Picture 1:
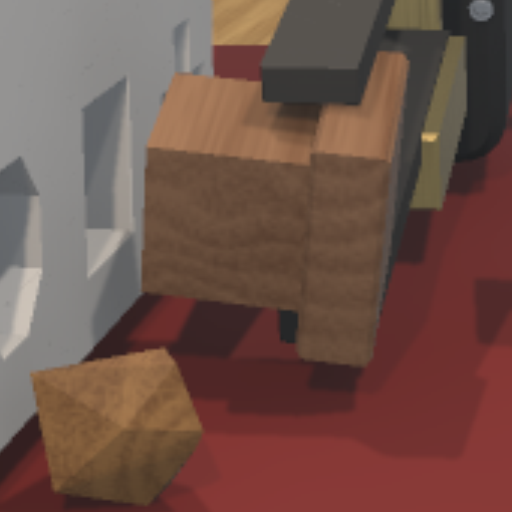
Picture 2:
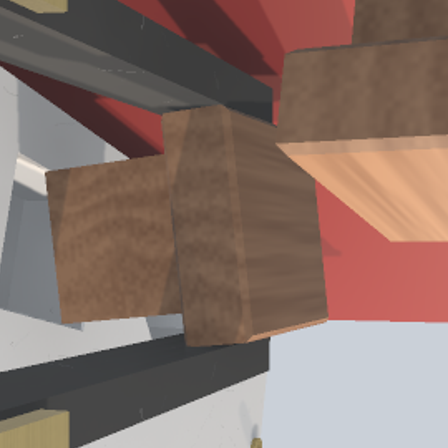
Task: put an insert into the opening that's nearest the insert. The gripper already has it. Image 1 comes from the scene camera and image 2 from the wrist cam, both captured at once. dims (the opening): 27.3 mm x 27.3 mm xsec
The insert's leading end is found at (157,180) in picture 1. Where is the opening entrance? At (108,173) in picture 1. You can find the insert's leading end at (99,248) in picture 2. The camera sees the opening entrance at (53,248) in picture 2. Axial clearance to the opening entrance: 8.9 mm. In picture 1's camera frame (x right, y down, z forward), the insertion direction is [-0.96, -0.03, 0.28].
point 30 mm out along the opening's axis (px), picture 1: (285,179)
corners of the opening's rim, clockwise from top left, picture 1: (82,110), (128,77), (132,230), (88,274)
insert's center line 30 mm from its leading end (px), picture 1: (338,201)
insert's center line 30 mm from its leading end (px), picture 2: (241,231)
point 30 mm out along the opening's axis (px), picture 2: (198,252)
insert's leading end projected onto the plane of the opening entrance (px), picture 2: (58,247)
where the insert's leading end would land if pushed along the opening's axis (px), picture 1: (106,178)
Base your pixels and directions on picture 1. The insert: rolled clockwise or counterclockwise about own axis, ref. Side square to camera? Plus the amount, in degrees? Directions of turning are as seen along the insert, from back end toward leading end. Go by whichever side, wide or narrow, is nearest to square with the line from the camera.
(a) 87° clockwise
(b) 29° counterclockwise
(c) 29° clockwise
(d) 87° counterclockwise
b
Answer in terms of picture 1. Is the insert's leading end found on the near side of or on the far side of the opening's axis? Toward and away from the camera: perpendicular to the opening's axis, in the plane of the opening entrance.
near side
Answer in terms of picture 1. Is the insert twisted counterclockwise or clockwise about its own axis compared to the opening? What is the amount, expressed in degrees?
counterclockwise, 14°
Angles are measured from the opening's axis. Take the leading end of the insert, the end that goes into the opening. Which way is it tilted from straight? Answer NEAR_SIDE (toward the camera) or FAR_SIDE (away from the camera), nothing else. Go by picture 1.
NEAR_SIDE
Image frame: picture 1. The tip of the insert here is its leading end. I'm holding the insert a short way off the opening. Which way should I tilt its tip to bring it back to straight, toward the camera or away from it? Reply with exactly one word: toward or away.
away
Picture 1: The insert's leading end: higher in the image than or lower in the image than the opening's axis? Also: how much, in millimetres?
lower, 0.9 mm
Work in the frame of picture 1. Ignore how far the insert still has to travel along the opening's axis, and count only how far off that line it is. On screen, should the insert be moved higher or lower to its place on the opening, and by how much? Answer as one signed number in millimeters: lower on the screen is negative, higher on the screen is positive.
+0.9 mm
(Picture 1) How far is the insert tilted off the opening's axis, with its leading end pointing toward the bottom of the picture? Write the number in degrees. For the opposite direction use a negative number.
-4
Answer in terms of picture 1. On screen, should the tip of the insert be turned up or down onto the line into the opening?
down
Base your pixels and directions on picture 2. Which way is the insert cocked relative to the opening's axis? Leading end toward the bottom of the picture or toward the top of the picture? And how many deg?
down, 7°
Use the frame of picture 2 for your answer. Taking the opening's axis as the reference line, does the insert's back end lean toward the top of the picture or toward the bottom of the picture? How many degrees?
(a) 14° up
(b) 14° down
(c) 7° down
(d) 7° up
d
